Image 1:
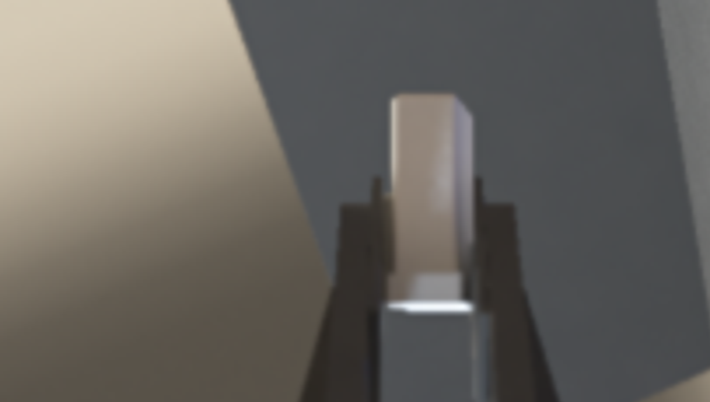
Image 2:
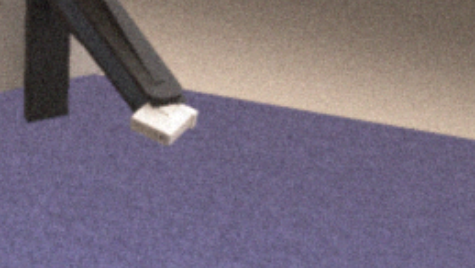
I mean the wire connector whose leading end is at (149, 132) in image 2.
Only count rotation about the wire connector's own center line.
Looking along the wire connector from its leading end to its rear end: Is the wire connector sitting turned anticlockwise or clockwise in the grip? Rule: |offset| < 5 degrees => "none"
Clockwise
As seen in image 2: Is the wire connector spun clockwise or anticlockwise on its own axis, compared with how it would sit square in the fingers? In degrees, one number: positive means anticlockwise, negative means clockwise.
-7
